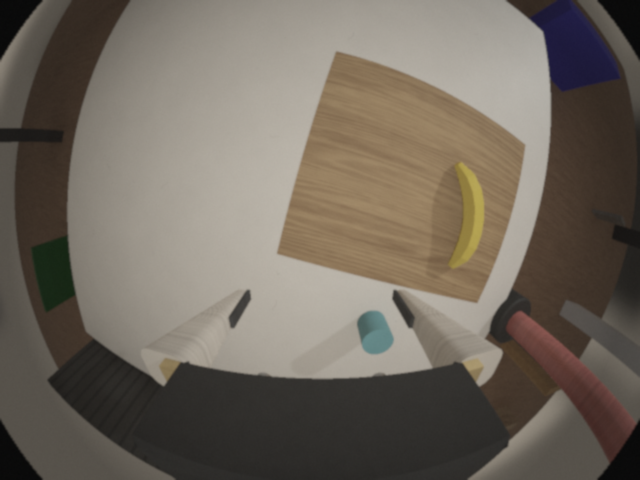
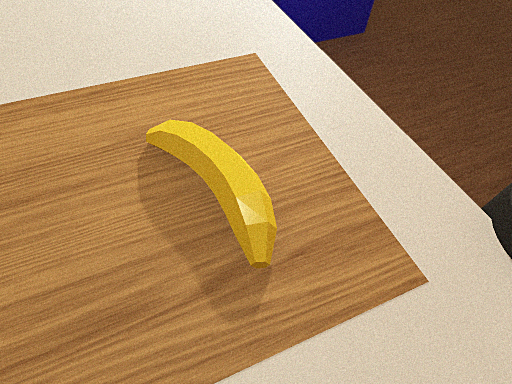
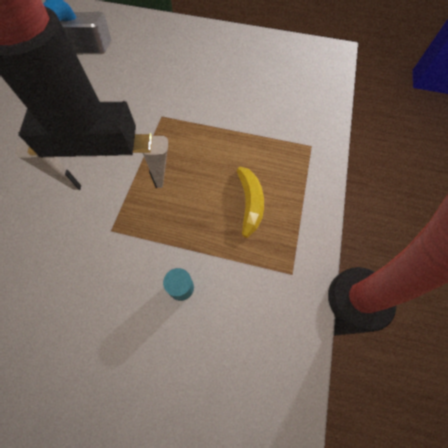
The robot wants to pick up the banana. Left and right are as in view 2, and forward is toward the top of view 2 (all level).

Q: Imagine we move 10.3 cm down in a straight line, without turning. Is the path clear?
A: Yes.
